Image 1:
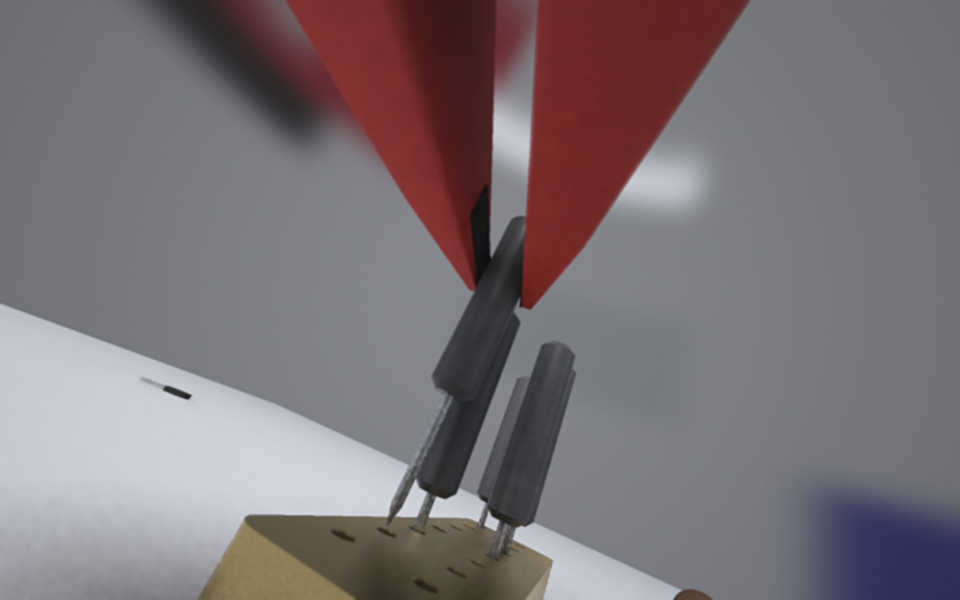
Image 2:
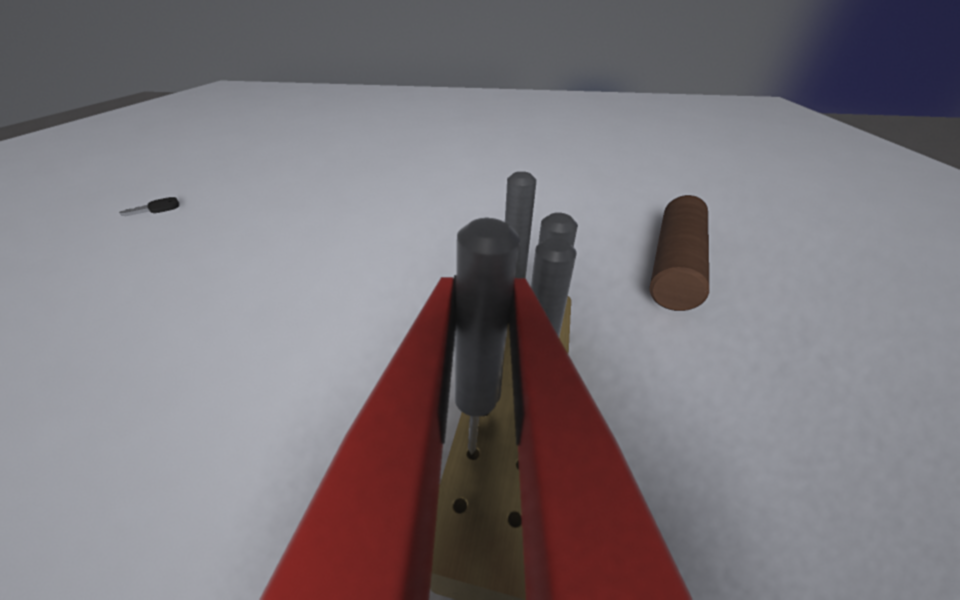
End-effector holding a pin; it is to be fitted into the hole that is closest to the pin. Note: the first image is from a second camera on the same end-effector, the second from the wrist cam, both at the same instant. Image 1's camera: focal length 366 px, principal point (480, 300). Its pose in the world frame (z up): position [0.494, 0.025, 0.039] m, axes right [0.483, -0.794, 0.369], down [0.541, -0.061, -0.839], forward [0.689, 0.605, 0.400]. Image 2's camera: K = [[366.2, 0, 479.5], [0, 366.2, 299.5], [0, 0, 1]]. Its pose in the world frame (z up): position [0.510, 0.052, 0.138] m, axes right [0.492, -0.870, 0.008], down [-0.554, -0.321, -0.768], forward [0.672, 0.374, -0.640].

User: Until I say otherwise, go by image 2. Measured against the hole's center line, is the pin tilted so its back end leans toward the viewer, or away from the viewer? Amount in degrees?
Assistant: 0 degrees

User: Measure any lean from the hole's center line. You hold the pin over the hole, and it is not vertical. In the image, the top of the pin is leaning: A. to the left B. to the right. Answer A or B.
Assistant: B

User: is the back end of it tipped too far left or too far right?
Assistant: right

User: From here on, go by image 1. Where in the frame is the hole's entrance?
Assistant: (387, 532)

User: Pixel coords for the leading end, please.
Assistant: (387, 524)

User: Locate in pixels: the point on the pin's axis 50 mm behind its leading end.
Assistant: (485, 318)

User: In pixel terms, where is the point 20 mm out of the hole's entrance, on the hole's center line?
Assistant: (428, 436)

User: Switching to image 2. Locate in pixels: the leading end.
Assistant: (471, 453)

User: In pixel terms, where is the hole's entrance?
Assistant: (473, 453)

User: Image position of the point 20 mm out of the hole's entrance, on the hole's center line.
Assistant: (472, 419)

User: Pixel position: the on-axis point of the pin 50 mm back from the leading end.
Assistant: (479, 349)

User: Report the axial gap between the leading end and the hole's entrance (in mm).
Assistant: 1 mm

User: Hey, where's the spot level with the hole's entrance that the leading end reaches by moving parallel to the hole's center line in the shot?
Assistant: (471, 455)

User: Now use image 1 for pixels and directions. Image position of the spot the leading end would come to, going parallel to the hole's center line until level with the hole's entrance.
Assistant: (383, 532)
